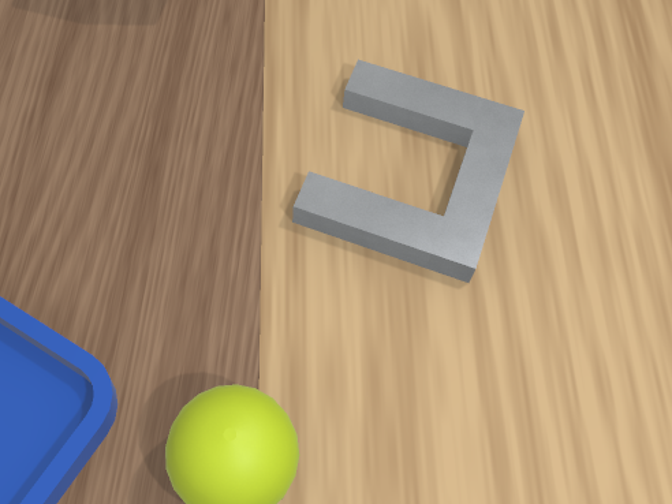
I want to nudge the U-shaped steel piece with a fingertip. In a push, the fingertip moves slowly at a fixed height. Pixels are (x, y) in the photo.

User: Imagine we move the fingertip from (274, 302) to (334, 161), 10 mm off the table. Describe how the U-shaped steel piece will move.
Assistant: It slides, and turns clockwise by about 25° (seen from above).
